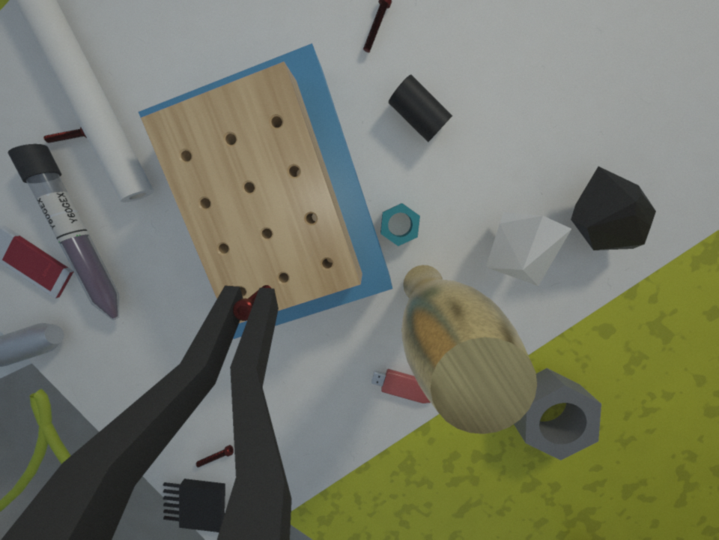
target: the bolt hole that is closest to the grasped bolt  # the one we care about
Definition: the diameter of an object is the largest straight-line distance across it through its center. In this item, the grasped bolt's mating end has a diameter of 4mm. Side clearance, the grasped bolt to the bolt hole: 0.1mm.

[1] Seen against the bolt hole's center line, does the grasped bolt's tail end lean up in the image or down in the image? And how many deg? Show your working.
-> Tip at [266, 290]
20 mm back along its center line: [248, 306]
If it were straight, that would be at [247, 306]
The difference has a component of 0.0 px up in the image
At about 3.23 px/mm, that's 0.0 / 3.23 = 0.0 mm
Its tail end leans asin(0.0 / 20) = 0° that way
So: 0°

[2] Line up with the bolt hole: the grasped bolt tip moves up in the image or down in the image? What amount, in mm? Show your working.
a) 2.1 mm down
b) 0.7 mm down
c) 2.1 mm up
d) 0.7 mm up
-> Tip at [266, 290], bolt hole at [283, 278]
Gap along the axis ≈ 22.8 mm
Pushed straight in, it lands at [282, 276]
Its miss has a component of 1.6 px up in the image
Scale that way ≈ 2.35 px/mm
Offset = 1.6 / 2.35 = 0.7 mm
So: b

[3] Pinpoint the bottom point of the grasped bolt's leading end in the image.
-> [267, 295]

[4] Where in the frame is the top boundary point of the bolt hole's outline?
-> [283, 273]

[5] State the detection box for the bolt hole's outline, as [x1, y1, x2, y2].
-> [278, 273, 288, 283]

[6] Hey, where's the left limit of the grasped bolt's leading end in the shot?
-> [261, 290]

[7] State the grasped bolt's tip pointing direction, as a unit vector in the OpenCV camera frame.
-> [0.03, -0.19, 0.98]

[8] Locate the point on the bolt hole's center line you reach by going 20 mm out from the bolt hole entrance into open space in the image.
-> [269, 290]
